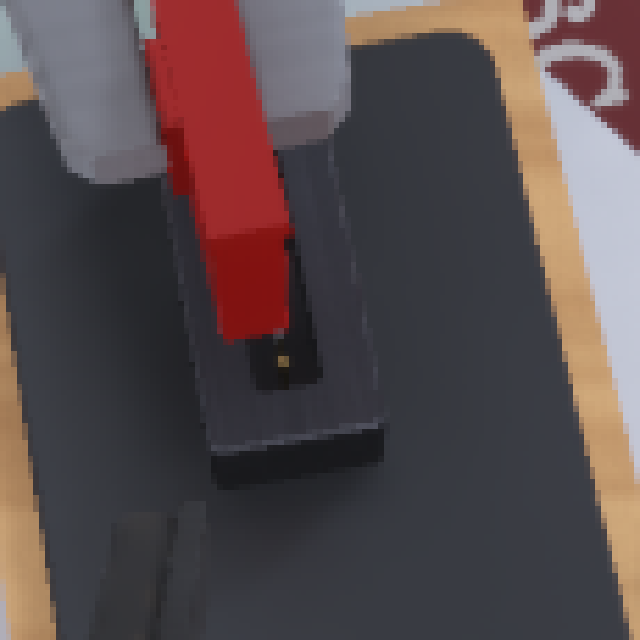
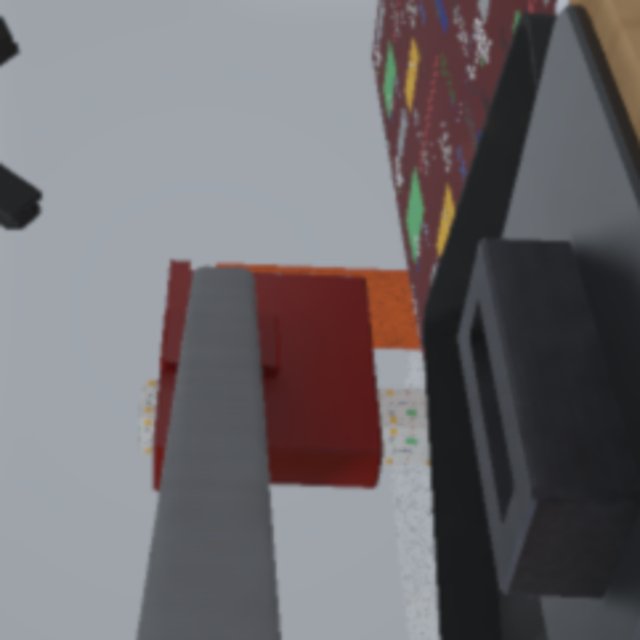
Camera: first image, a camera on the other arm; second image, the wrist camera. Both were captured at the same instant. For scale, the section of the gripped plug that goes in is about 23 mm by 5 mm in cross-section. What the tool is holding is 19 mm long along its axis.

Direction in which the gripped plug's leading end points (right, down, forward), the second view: [1.00, 0.04, -0.01]
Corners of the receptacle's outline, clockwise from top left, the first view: (205, 131), (271, 120), (324, 382), (255, 394)
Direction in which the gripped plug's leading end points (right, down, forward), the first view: [0.01, 0.31, 0.95]
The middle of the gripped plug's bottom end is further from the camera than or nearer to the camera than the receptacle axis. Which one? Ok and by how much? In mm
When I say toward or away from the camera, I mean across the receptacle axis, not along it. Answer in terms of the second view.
2 mm nearer
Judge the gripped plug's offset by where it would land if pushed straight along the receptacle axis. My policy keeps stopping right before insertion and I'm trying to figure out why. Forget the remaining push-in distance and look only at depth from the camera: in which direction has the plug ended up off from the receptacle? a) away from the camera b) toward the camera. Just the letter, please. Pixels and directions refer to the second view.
b
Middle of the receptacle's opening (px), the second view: (489, 404)
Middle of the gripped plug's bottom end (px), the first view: (224, 200)
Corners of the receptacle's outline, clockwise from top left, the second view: (478, 296), (514, 486), (502, 527), (468, 336)
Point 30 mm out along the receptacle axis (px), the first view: (249, 56)
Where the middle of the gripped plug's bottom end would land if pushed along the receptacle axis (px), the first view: (230, 264)
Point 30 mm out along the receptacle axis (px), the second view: (159, 391)
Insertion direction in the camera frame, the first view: [0.01, 0.31, 0.95]
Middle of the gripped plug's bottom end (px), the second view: (371, 375)
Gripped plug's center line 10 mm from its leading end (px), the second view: (260, 371)
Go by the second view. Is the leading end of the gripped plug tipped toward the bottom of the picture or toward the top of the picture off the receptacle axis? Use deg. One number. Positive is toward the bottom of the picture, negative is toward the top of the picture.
0
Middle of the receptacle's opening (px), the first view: (263, 254)
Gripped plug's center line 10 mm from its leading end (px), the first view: (217, 134)
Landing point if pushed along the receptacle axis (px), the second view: (494, 380)
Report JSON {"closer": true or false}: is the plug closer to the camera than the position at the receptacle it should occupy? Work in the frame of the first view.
{"closer": true}
